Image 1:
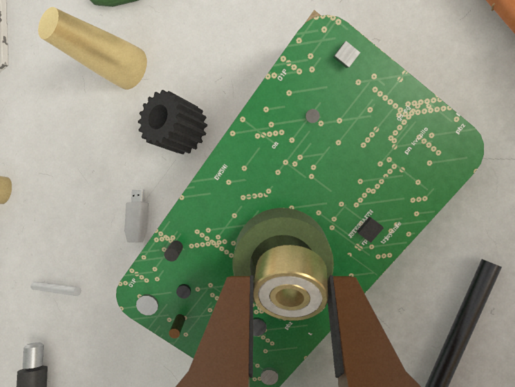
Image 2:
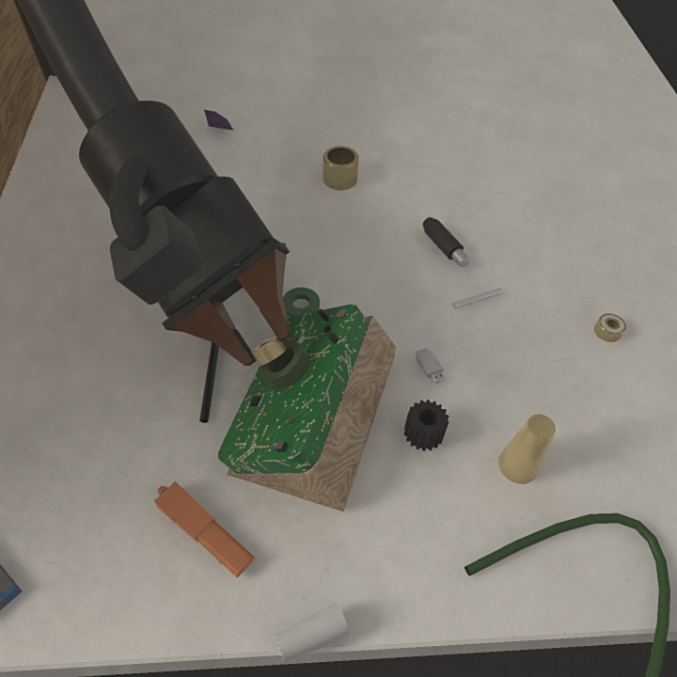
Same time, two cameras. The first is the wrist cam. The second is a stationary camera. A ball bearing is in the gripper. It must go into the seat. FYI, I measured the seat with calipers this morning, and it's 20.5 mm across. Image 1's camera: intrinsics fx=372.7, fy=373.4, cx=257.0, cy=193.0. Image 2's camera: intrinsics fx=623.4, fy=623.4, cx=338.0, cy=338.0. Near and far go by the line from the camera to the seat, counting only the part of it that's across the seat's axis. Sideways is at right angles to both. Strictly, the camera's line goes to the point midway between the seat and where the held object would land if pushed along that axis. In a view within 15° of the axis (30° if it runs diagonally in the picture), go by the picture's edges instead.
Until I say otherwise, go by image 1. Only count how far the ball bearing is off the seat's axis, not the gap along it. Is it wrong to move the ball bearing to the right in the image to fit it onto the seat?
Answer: Yes

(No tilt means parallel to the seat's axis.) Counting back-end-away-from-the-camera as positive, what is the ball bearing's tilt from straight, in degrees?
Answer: 22 degrees

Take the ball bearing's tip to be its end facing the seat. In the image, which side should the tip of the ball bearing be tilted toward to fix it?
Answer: Left

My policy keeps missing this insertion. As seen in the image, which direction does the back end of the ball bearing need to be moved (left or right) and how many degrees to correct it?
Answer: Right, 8 degrees

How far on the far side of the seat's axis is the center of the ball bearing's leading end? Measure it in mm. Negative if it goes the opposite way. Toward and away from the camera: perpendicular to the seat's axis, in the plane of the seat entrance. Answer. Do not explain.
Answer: -1

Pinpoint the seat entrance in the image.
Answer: (282, 266)

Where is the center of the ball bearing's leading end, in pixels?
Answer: (291, 270)

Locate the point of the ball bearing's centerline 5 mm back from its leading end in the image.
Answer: (290, 284)

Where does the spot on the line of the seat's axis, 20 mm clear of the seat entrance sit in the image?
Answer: (285, 299)

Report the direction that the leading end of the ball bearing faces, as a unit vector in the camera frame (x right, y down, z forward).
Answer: [0.12, -0.59, 0.80]

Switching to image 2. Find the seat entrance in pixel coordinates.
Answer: (280, 359)

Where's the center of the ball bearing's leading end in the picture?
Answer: (272, 356)

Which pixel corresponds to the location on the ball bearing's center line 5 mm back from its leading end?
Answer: (268, 350)

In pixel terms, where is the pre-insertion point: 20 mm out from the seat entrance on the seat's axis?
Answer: (262, 339)

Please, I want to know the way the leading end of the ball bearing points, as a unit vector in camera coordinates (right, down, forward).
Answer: [0.50, 0.84, 0.22]

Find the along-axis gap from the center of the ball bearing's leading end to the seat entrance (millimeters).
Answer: 7

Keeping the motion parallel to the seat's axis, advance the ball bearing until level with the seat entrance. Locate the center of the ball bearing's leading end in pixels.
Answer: (278, 363)

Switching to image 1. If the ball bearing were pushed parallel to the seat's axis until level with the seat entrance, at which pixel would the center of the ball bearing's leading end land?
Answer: (290, 261)
